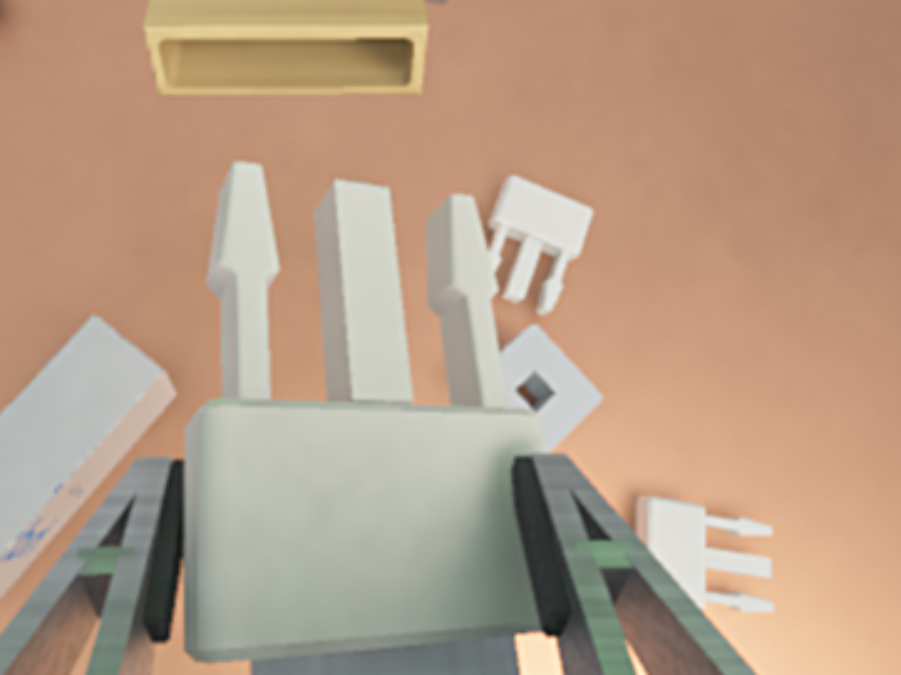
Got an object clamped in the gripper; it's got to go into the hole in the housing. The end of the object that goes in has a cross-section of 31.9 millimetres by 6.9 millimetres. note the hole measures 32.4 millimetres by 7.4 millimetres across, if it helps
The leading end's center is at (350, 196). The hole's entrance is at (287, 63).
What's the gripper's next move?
Tilt the object's rear end 4 deg left and 14 deg towards the camera, pivoting on its leading end. Twist it 20 deg counterclockwise, as seen from its rear end. Move the object 7.6 mm left and 2.0 mm towards the camera. Then guide it straight in.

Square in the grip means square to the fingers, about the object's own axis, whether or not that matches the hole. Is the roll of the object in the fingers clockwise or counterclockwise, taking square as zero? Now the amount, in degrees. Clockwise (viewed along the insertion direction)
clockwise, 20 deg
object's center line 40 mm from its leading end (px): (383, 568)
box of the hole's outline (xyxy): [156, 37, 415, 88]
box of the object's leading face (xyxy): [218, 161, 475, 225]
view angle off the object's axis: 59 deg
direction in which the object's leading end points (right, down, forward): [-0.07, -0.92, 0.39]

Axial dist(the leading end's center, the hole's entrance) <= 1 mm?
no
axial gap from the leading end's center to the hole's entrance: 21.9 mm
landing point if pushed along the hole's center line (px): (346, 77)
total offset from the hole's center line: 7.9 mm
